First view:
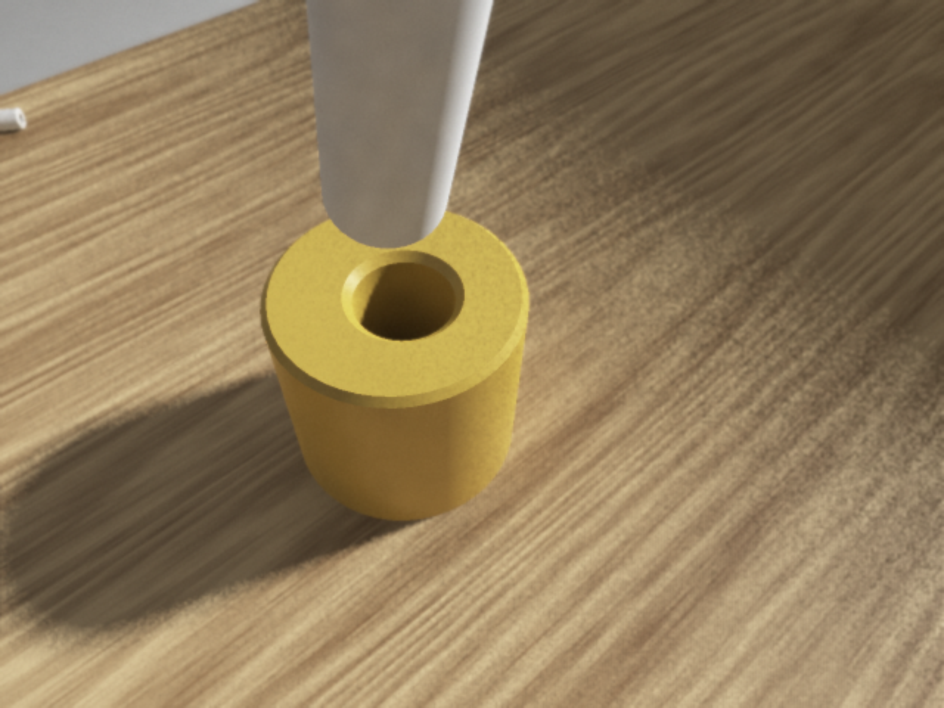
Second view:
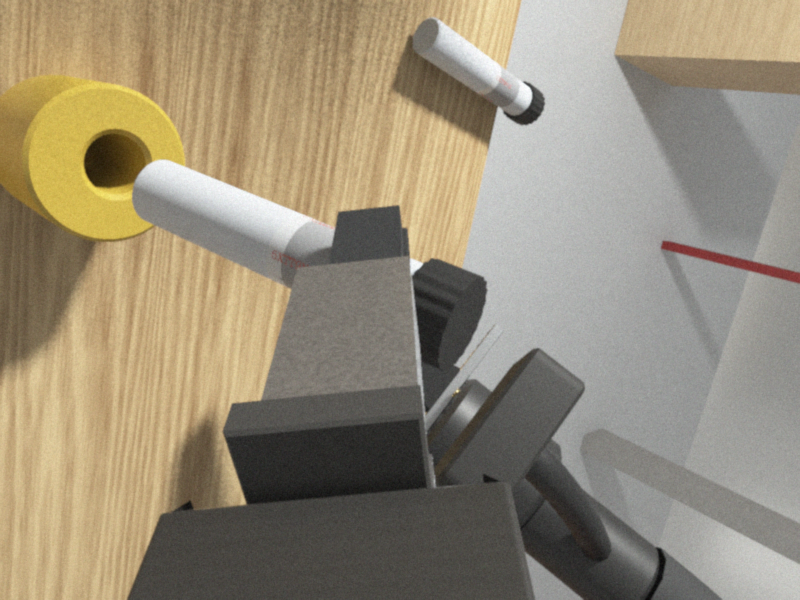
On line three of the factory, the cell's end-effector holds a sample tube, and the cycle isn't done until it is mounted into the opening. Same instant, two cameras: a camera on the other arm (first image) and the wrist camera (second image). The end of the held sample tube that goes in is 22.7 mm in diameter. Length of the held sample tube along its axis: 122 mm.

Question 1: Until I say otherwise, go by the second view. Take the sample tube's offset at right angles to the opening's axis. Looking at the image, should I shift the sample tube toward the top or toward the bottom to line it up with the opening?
Shift it toward the top of the image.

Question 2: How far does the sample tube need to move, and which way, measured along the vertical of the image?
3.1 mm toward the top

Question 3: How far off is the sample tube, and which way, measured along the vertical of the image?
3.1 mm toward the bottom

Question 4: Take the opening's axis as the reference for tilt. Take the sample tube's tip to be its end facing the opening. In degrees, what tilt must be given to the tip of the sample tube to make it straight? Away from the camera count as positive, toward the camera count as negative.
+19°

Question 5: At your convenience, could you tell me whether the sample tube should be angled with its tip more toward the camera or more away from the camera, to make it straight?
Away

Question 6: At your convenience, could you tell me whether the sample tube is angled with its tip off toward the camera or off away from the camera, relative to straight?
Toward

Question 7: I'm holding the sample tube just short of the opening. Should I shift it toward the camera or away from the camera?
I should shift it toward the camera.
